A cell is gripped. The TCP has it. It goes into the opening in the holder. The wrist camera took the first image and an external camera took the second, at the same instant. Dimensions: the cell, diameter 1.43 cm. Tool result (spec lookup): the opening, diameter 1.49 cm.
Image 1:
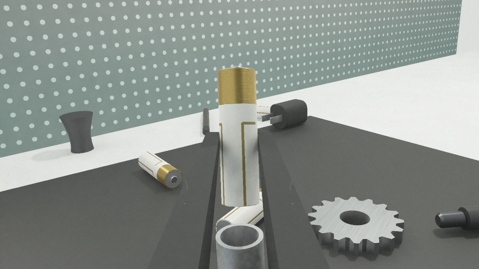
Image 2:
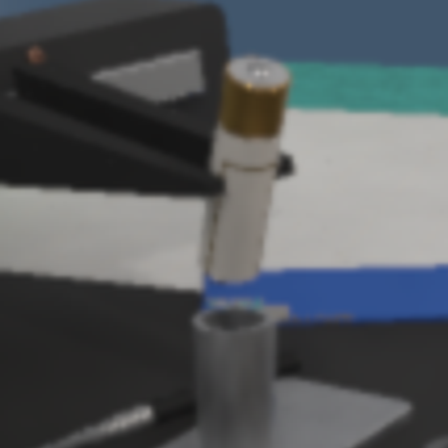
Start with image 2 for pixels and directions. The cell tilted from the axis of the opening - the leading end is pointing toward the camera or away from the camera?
away

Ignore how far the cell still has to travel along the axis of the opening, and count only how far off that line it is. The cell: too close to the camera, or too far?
Too close

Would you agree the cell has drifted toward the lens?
Yes

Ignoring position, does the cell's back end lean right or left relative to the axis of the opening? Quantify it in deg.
right, 9°

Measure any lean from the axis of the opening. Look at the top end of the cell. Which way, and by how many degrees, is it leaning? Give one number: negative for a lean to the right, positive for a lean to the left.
-9°
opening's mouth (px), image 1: [239, 235]
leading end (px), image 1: [240, 203]
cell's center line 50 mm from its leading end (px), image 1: [236, 70]
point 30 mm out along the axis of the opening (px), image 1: [235, 162]
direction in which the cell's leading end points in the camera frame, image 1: [0.03, 1.00, -0.01]
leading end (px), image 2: [228, 266]
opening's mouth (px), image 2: [232, 319]
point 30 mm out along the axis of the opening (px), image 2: [228, 192]
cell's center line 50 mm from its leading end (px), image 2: [258, 71]
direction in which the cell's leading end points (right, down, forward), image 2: [-0.11, 0.84, 0.52]
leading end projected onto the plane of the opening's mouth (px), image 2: [230, 320]
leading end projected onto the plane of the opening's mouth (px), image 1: [242, 234]
